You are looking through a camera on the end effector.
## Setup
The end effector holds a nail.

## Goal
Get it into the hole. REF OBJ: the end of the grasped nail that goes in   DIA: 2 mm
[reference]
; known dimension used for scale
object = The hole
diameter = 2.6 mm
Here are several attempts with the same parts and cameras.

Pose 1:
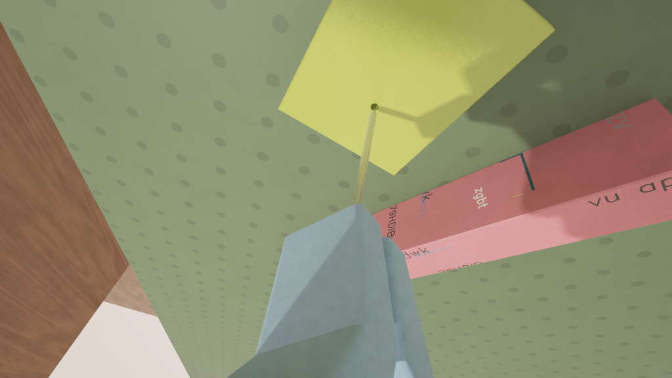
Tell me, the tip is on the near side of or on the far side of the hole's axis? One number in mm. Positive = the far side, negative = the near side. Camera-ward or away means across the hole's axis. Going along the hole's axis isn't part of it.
0.0
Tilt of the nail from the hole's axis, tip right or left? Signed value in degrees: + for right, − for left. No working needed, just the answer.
0.0
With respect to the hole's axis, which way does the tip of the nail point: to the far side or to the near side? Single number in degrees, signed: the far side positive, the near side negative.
0.0
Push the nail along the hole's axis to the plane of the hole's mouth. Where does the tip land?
[374, 107]

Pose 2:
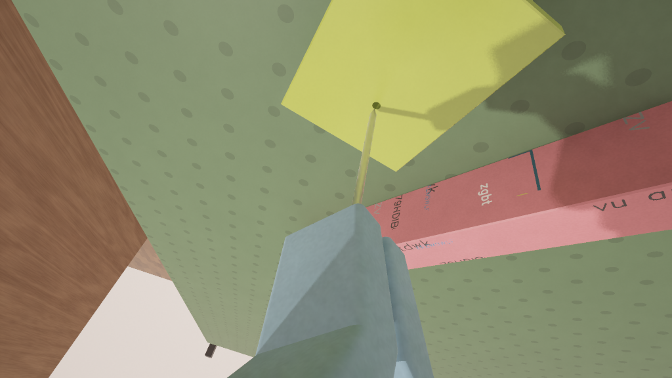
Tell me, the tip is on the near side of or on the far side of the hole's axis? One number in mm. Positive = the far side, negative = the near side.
0.9
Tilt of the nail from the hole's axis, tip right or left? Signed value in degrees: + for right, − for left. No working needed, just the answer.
-2.5
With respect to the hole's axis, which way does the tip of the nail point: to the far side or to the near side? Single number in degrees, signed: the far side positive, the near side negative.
4.8
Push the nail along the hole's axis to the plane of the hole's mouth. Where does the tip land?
[374, 107]

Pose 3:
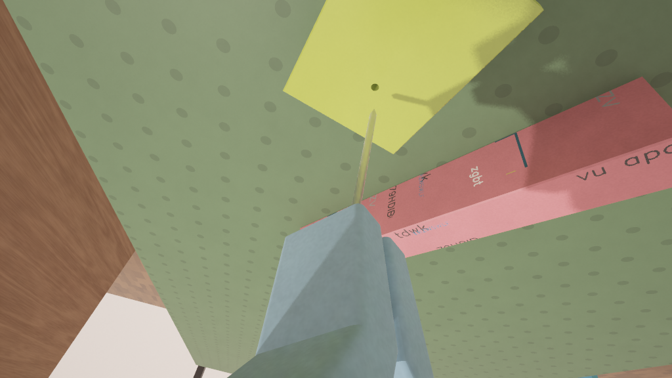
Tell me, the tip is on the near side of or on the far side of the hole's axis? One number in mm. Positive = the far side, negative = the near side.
1.1
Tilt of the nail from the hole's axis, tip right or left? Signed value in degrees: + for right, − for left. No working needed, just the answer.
0.7
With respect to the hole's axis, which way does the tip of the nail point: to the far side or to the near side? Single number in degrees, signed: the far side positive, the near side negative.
1.9
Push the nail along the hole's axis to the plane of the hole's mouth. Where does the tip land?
[377, 90]

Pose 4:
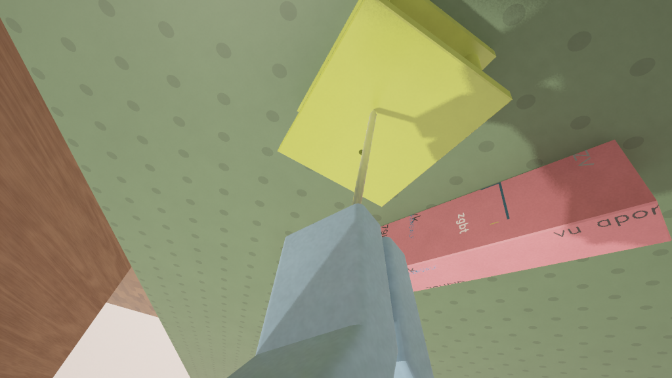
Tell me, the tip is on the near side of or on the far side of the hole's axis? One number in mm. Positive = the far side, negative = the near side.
-17.7
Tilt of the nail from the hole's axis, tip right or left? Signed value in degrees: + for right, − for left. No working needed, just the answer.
0.0
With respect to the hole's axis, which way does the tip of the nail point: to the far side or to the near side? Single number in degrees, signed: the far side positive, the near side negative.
0.0
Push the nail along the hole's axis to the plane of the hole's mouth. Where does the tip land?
[374, 109]
